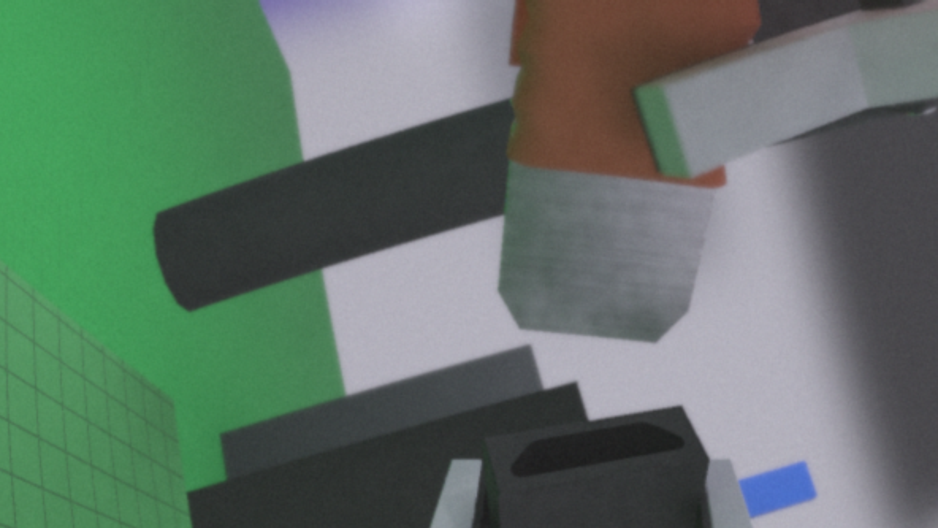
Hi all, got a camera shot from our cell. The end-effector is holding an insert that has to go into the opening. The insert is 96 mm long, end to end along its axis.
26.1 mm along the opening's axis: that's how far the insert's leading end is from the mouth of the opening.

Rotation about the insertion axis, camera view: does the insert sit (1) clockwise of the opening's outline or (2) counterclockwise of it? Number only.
1
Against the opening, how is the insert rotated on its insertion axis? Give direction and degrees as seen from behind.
Clockwise 14.9°
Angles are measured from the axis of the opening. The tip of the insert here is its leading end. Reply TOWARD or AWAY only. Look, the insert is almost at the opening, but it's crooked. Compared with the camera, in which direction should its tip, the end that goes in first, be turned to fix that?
AWAY
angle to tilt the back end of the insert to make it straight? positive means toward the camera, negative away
+5.9°
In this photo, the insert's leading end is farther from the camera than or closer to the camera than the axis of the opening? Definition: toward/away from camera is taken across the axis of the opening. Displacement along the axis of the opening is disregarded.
Closer
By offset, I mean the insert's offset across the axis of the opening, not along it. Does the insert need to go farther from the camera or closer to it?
Farther from the camera, by 3.4 mm.
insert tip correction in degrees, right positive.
5.6
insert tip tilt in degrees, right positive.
-5.6
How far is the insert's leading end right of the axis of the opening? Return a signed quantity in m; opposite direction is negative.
-0.0019
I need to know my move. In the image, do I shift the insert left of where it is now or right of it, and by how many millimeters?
Right of it, 1.9 mm
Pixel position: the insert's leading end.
(588, 329)
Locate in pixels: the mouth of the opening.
(595, 446)
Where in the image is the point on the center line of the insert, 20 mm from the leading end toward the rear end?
(608, 198)
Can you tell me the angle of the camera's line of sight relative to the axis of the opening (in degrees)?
45.3
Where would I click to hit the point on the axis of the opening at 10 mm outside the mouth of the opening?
(598, 400)
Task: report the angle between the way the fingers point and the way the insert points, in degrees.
71.9
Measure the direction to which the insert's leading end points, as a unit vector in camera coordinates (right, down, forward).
[-0.12, 0.77, 0.63]
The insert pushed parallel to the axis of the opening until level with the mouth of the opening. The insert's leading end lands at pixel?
(583, 461)
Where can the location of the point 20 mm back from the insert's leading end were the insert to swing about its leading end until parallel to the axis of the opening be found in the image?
(592, 204)
